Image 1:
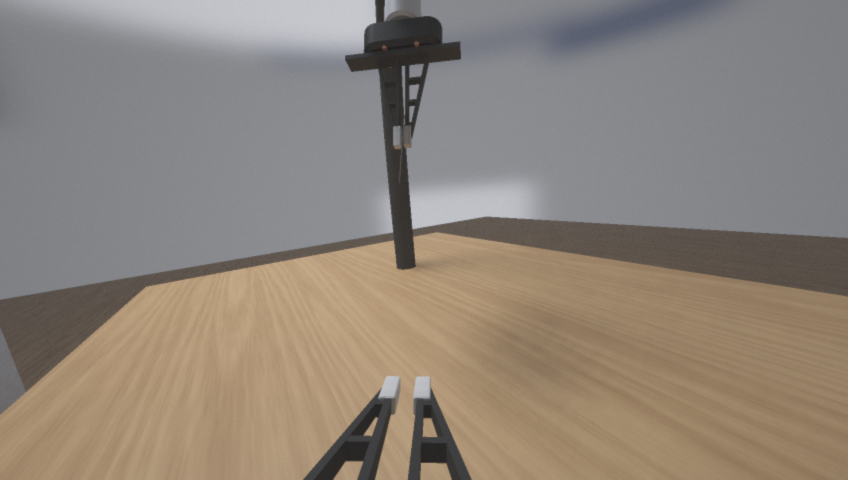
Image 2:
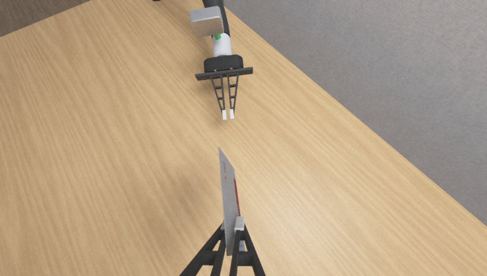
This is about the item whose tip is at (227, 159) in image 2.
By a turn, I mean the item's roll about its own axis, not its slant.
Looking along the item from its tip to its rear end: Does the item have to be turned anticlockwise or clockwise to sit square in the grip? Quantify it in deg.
11 degrees anticlockwise
